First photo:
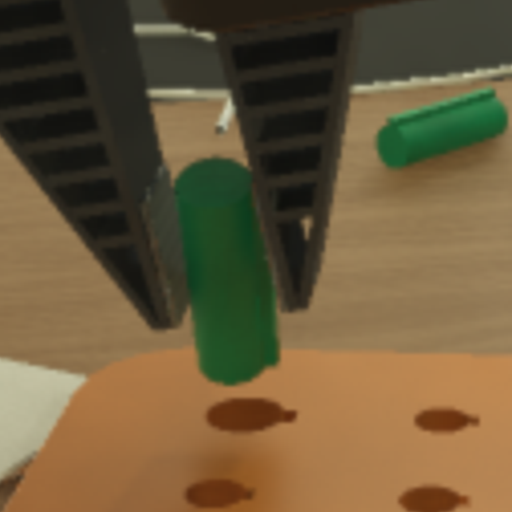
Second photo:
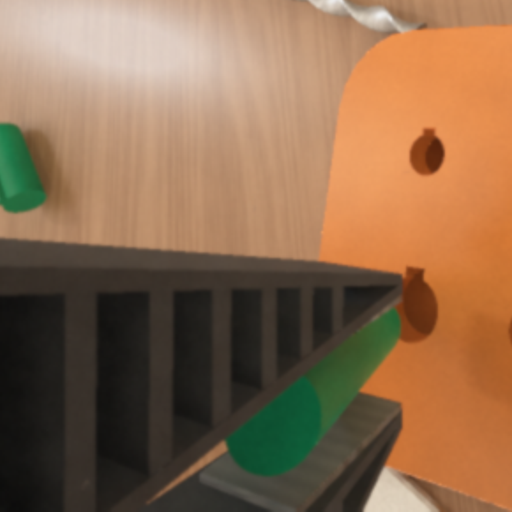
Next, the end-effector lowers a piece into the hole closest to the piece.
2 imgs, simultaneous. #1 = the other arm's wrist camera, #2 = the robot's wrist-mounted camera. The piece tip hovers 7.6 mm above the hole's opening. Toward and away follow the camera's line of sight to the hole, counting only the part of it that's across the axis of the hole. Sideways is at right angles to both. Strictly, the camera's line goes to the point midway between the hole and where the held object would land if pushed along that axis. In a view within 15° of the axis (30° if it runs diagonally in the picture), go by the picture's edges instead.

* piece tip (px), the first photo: (232, 359)
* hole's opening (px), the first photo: (245, 414)
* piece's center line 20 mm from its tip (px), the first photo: (222, 261)
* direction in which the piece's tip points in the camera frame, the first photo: [0.00, 0.72, 0.70]
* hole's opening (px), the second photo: (411, 309)
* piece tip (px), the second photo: (371, 328)
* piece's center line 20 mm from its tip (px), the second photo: (326, 370)
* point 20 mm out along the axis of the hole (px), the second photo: (333, 340)
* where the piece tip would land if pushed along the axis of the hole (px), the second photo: (397, 317)
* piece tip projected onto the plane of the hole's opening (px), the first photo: (235, 406)

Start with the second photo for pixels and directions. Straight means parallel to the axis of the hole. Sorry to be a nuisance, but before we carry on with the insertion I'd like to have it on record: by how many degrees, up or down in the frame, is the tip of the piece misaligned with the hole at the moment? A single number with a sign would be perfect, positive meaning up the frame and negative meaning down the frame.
+8°

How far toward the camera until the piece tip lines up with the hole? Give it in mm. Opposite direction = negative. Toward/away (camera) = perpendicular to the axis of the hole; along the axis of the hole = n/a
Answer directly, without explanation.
3

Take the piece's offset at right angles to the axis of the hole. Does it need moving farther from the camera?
No.

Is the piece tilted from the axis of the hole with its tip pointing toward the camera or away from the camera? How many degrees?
21° away

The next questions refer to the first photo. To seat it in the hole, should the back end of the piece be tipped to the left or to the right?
right

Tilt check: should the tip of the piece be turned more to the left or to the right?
left
